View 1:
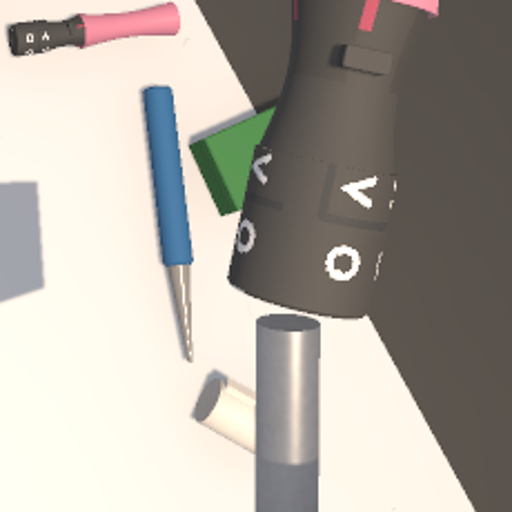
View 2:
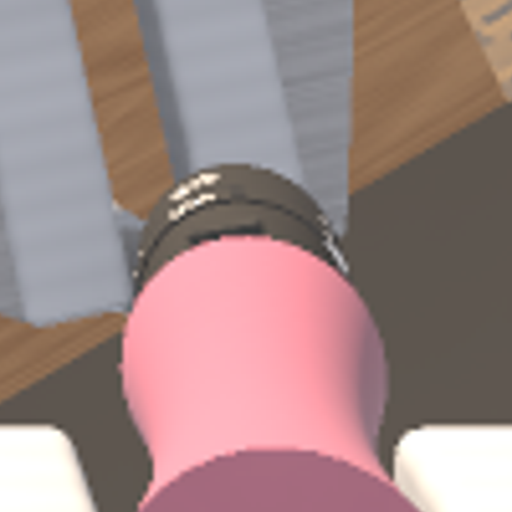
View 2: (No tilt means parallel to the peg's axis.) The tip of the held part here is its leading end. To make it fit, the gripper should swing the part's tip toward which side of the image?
Left
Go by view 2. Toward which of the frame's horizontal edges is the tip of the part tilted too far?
Toward the top edge
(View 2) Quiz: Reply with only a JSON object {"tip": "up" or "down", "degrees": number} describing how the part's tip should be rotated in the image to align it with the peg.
{"tip": "down", "degrees": 4}
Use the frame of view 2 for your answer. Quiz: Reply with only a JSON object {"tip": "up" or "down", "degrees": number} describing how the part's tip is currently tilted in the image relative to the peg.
{"tip": "up", "degrees": 4}
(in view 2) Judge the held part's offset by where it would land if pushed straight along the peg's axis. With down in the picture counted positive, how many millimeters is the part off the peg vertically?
-4.5 mm
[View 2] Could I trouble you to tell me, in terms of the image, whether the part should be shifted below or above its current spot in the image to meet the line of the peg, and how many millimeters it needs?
Below, 4.5 mm
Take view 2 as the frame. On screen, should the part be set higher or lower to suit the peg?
lower
